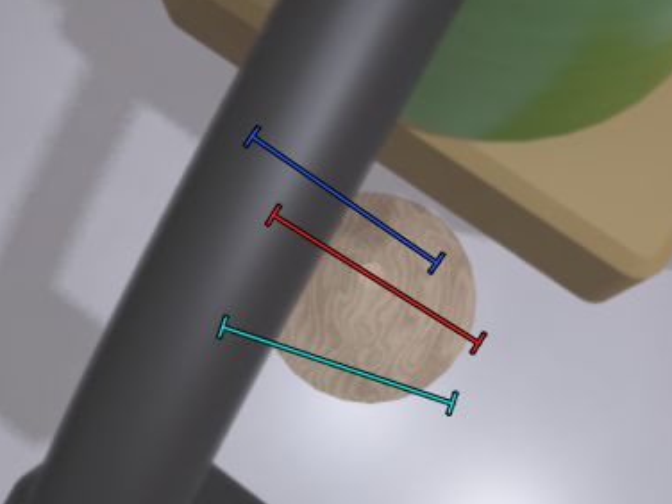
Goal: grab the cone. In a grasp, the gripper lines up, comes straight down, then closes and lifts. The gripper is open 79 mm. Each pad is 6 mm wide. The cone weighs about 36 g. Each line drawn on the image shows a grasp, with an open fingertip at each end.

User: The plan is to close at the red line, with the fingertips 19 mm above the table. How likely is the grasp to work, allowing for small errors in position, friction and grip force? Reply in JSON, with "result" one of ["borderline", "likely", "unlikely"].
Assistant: {"result": "unlikely"}
